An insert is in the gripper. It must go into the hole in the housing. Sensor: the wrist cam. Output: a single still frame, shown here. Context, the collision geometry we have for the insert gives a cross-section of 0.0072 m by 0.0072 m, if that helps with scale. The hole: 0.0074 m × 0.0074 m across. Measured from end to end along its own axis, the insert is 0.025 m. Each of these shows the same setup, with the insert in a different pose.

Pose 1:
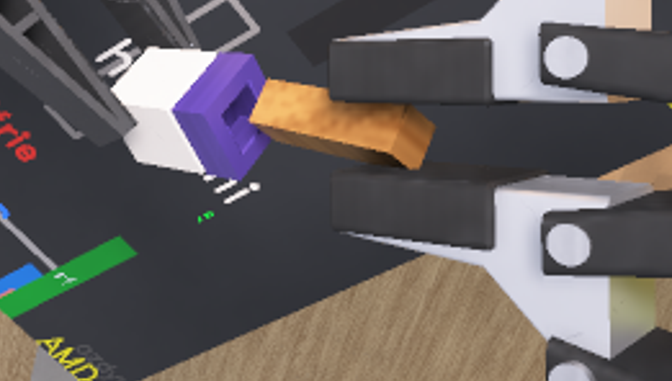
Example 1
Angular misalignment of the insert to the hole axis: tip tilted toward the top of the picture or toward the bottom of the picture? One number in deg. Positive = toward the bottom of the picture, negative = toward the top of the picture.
-3.8
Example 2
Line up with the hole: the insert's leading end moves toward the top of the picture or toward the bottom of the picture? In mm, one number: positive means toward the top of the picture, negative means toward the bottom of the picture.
-1.5
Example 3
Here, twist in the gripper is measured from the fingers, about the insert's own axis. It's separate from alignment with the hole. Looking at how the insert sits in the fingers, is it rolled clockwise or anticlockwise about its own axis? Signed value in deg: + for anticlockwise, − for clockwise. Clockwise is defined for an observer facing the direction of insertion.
-28.1
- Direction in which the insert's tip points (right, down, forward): [-0.61, -0.10, 0.78]

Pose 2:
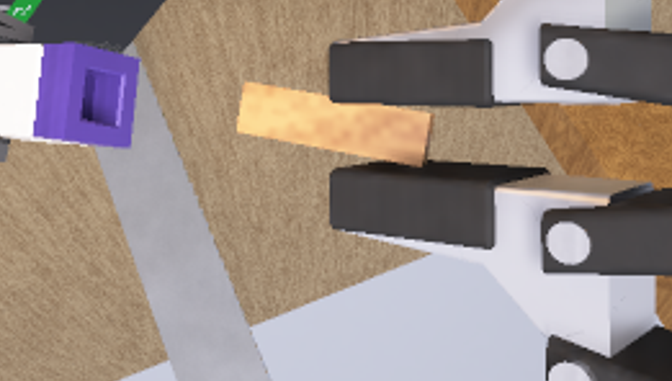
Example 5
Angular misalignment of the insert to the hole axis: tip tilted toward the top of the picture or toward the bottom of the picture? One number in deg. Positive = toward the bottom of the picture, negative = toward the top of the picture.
-8.3
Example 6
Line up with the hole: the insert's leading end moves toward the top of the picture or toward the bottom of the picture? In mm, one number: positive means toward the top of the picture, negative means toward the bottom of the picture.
+0.8
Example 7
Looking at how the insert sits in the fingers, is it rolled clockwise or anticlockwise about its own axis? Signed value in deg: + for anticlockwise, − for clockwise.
-3.8
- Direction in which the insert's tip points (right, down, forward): [-0.91, -0.15, 0.38]

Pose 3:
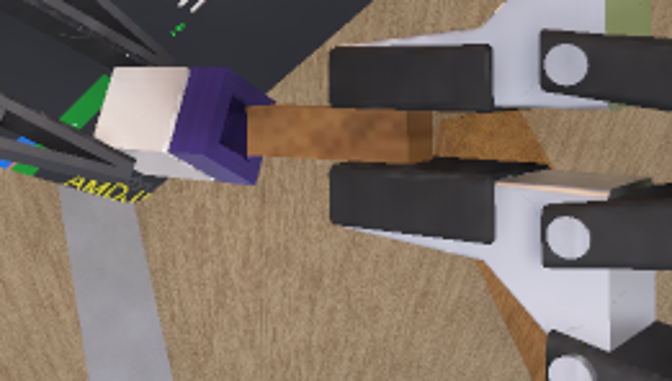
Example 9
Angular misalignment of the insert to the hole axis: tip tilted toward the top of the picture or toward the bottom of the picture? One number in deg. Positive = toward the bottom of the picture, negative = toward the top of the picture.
+1.0
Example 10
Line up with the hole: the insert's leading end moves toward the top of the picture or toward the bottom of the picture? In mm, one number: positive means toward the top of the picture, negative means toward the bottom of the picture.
+0.2
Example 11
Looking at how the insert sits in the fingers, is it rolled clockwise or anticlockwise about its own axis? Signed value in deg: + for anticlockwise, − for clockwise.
0.0
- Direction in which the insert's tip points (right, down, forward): [-0.73, 0.03, 0.68]

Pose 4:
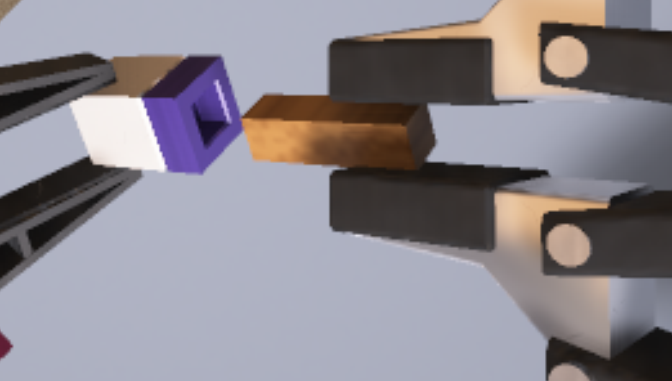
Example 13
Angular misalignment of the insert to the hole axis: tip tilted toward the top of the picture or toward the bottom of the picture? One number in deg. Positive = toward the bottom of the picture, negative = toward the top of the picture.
+0.1
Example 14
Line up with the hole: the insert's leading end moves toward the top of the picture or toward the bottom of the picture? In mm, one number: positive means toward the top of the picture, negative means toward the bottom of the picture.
+1.6
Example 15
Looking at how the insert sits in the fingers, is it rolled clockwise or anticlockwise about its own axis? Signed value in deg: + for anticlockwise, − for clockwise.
+28.0
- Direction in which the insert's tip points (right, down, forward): [-0.76, 0.01, 0.65]

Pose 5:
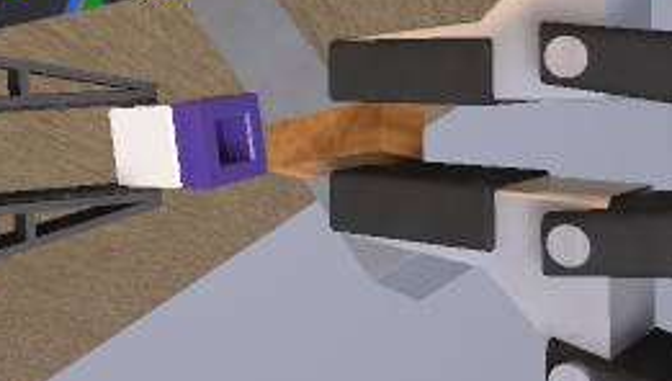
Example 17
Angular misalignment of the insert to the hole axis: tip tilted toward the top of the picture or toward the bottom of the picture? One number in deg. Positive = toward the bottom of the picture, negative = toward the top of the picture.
+6.8
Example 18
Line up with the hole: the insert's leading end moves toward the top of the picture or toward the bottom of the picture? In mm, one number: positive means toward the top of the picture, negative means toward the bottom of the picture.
+2.0
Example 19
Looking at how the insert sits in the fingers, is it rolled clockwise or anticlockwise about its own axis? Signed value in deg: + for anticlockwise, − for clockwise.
-14.3
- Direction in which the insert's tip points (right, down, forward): [-0.45, 0.21, 0.87]

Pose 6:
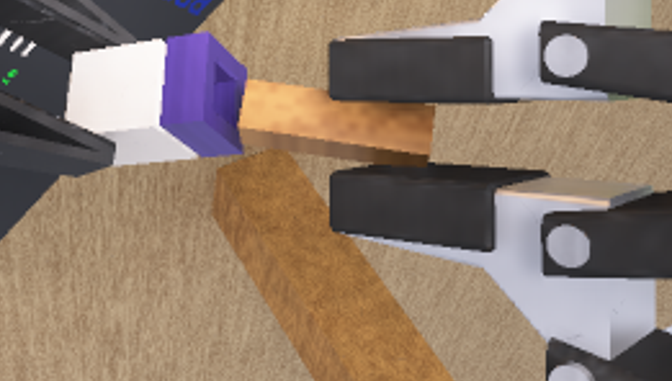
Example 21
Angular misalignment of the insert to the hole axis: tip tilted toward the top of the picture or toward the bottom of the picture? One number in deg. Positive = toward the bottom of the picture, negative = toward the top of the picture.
-15.2
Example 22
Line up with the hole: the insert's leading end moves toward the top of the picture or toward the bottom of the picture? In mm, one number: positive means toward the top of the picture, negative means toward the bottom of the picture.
+2.9
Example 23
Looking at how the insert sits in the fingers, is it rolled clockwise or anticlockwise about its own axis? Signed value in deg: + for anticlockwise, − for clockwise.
-24.2
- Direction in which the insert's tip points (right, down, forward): [-0.96, -0.13, 0.24]

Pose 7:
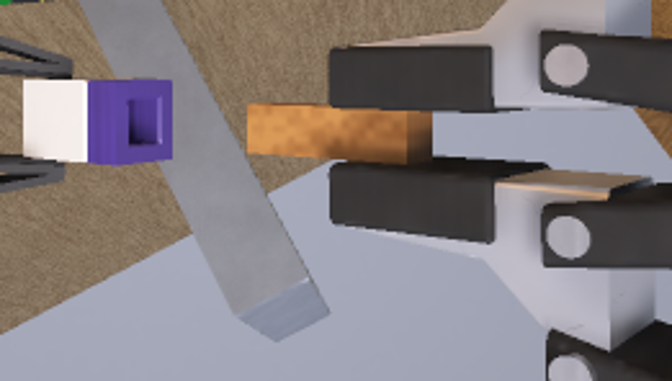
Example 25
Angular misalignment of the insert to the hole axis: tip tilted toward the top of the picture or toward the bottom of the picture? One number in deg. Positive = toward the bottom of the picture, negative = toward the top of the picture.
0.0
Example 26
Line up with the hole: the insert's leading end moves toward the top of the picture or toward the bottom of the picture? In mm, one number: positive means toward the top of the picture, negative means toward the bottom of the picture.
0.0
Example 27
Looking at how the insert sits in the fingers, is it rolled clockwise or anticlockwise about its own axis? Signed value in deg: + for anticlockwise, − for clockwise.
0.0
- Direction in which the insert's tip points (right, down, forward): [-0.73, 0.01, 0.69]

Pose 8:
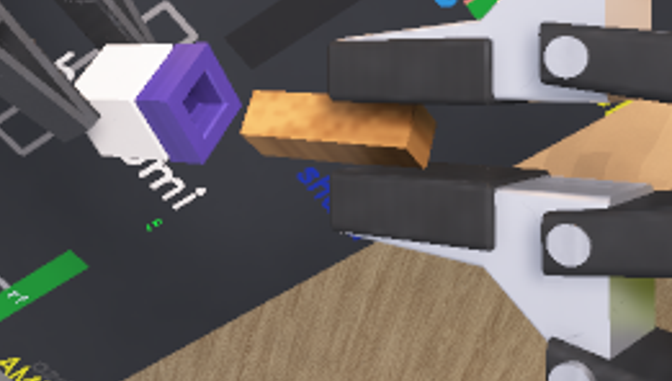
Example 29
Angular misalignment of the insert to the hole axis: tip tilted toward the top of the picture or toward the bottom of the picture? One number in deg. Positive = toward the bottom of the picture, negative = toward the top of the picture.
-1.4
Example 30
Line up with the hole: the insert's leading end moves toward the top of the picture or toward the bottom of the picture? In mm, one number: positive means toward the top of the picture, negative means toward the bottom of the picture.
+2.7
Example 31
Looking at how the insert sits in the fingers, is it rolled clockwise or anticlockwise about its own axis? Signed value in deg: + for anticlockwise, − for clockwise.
-29.6
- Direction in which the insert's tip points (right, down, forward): [-0.76, -0.01, 0.65]
